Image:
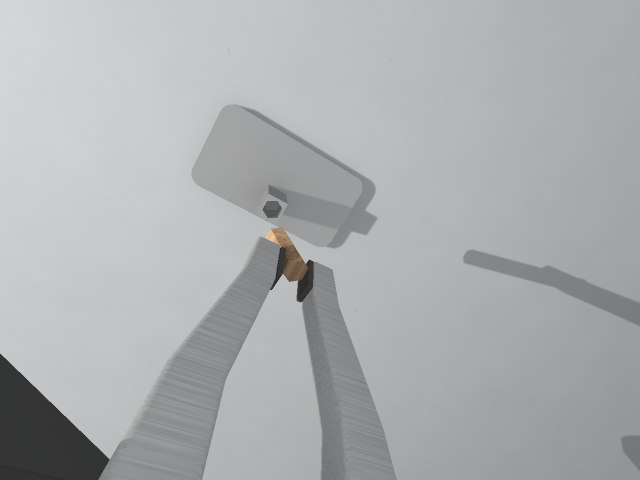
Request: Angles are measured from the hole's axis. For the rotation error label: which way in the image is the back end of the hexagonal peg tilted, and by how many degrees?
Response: Right, 10°
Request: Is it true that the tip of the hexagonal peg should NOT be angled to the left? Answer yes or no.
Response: yes
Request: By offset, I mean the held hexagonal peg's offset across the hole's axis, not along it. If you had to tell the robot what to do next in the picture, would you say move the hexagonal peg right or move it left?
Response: I'd say move it left.
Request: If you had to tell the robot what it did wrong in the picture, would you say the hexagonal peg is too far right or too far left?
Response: I'd say it's too far right.
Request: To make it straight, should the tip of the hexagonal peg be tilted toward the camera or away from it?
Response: The tip should be tilted 3° away from the camera.
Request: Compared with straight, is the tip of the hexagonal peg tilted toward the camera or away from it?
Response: The tip is tilted 3° toward the camera.
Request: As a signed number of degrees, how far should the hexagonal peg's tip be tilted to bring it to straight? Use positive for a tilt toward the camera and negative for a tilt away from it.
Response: -3°
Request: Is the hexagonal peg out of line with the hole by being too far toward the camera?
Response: No
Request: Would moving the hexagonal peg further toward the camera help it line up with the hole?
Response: Yes
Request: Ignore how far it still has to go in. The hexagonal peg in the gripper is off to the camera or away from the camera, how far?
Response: Away from the camera, 4.5 mm.
